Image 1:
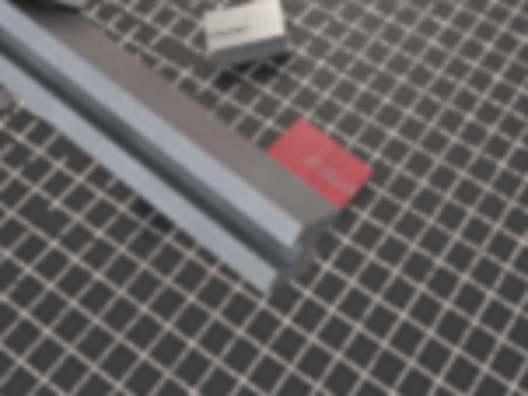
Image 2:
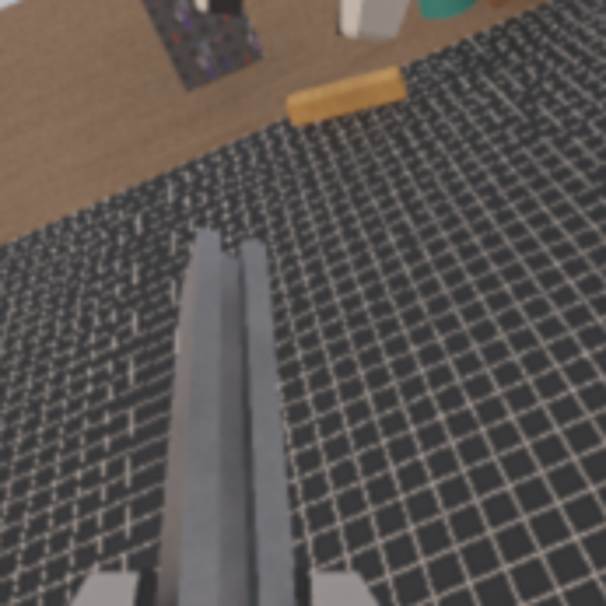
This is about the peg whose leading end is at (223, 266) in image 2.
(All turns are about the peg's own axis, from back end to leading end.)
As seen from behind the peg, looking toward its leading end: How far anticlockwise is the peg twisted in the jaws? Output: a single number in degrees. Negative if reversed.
-15

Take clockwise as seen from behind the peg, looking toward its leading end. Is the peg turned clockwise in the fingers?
Yes

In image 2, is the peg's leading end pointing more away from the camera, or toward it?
Away

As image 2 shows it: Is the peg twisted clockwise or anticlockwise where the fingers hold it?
Clockwise

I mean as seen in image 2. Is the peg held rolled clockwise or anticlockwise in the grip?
Clockwise
